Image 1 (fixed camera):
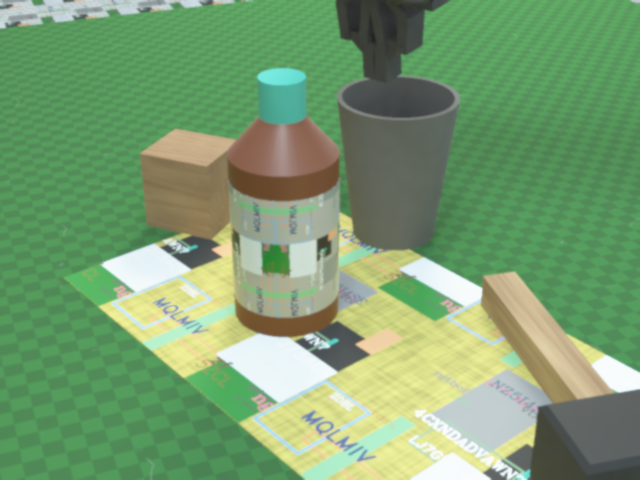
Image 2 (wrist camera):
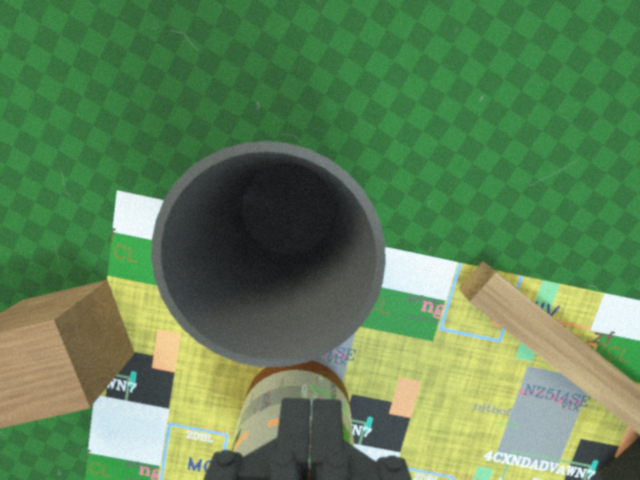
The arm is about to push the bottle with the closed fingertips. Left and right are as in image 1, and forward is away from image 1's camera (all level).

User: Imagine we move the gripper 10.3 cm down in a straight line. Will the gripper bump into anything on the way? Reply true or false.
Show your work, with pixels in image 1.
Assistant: Path of the gripper's tip: (382, 75) to (378, 217)
Height above the table: 13.8 cm to 3.5 cm
After 3.3 cm, a finger hits the cup at (371, 118).
Answer: true
